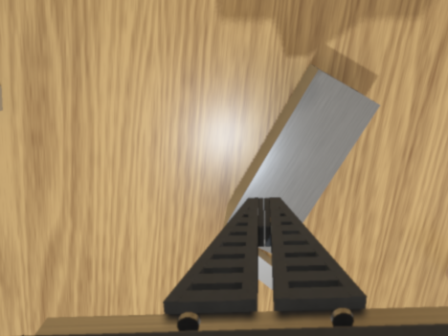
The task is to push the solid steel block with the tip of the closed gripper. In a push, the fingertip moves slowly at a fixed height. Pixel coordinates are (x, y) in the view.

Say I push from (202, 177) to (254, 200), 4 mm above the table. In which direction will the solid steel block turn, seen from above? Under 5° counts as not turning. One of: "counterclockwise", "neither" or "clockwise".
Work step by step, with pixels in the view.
In the view, it goes mostly right.
The center of mass is at (295, 160). Projected to the push's height, it's at (293, 153).
The push's line passes below the center of mass.
Pushing right, below the center of mass, turns it counterclockwise.
Answer: counterclockwise
